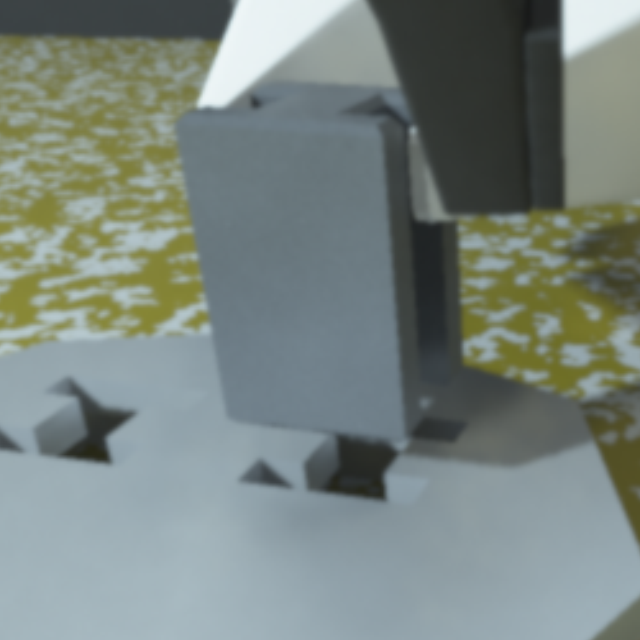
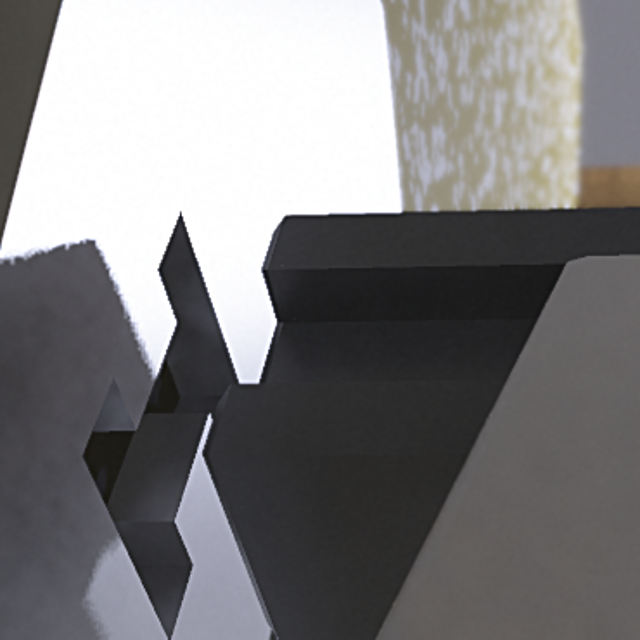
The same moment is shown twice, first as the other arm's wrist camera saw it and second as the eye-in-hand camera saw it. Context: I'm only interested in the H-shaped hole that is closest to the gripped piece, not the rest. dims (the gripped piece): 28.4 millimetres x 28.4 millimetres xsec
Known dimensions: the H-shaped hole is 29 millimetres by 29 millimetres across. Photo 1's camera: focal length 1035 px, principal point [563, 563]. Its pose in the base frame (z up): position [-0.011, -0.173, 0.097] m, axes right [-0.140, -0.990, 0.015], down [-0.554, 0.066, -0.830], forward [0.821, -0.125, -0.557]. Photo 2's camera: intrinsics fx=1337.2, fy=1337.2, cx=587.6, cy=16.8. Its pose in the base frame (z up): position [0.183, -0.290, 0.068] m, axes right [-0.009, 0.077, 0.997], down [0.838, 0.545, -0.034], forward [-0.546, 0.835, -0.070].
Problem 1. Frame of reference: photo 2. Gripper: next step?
It's lined up and straight, so push it straight in.
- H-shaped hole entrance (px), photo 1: [358, 450]
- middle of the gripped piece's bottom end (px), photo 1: [352, 397]
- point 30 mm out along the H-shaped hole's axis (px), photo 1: [339, 270]
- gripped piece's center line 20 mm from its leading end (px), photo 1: [339, 274]
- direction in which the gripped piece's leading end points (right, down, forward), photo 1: [-0.02, 0.83, 0.56]
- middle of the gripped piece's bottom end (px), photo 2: [269, 422]
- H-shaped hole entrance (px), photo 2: [175, 421]
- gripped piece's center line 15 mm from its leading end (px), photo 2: [421, 420]
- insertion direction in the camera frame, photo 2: [-1.00, 0.03, 0.07]
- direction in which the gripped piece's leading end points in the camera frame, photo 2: [-1.00, 0.03, 0.07]
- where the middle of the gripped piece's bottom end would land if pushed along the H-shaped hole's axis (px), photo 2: [175, 423]
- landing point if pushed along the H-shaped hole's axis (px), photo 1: [358, 449]
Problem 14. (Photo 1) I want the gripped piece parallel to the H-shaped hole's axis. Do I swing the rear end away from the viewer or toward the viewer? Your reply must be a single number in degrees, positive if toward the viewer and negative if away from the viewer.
0
